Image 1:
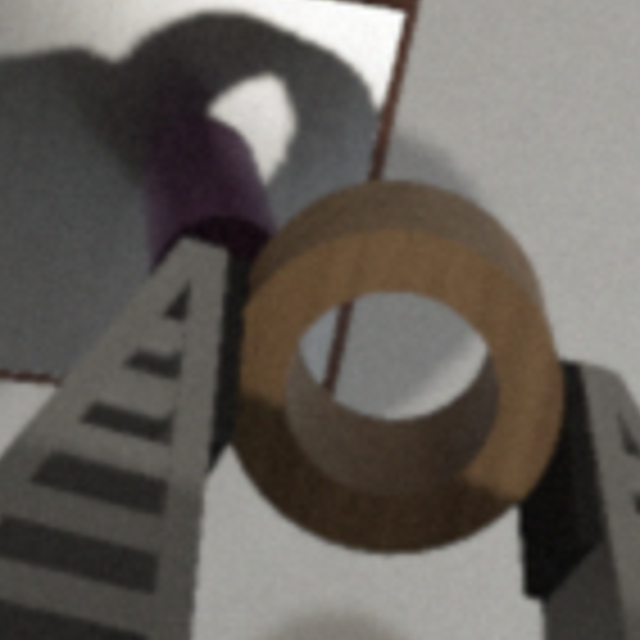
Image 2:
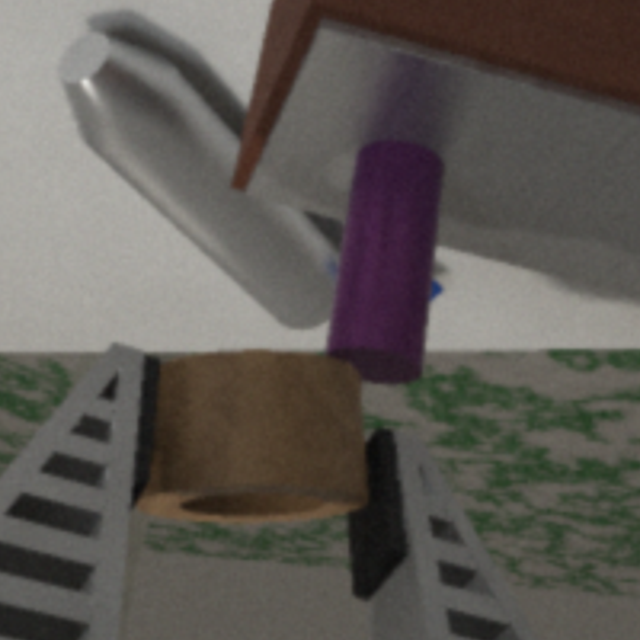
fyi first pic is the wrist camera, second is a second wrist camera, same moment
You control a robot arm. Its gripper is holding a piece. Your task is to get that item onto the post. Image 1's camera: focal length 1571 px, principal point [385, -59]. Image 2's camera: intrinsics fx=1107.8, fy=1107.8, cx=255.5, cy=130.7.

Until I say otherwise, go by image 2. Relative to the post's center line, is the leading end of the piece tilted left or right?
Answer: Left
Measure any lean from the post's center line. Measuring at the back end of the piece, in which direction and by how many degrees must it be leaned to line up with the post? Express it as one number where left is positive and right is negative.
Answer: +11°
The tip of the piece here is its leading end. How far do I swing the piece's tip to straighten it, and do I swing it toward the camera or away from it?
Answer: 4°, away from the camera
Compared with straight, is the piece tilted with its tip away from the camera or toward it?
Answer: It's tilted with its tip toward the camera.
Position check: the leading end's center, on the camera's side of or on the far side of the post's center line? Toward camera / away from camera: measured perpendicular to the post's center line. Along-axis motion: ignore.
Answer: Camera's side
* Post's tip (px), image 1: [220, 282]
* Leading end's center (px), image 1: [393, 327]
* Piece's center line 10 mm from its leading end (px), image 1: [392, 367]
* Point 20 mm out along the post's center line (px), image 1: [238, 373]
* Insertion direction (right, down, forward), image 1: [-0.18, -0.19, 0.97]
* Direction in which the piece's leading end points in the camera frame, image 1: [0.02, -0.12, 0.99]
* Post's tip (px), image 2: [372, 366]
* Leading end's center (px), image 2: [250, 380]
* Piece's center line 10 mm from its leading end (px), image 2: [251, 455]
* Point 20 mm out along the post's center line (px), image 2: [353, 511]
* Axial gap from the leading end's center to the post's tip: 6.1 mm
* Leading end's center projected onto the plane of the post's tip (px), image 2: [258, 337]
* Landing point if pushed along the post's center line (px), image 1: [382, 301]
